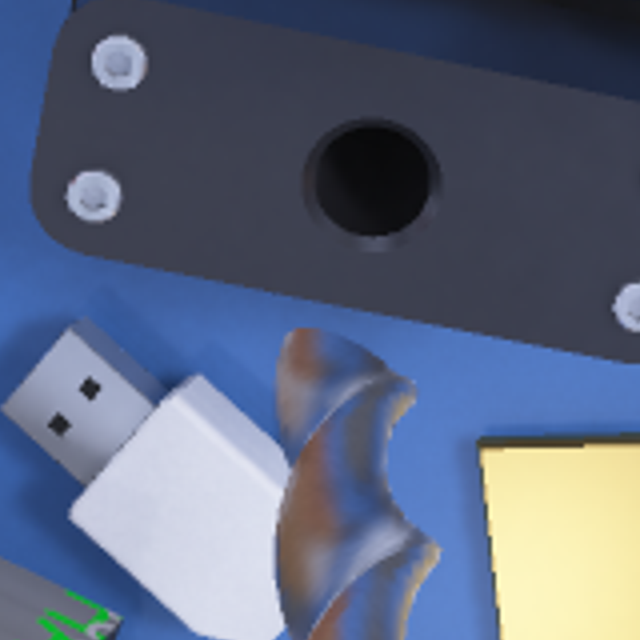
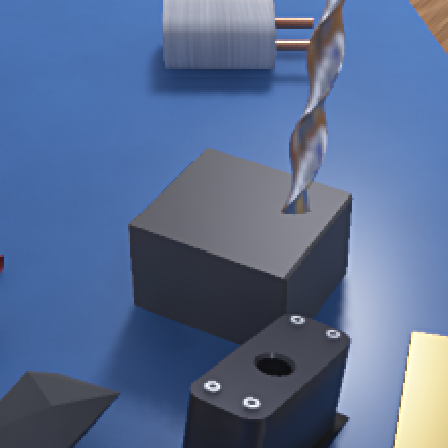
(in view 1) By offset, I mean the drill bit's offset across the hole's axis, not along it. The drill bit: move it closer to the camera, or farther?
Farther
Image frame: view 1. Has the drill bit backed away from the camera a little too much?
No
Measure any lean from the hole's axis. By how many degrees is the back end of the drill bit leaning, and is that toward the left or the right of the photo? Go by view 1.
4°, toward the right.
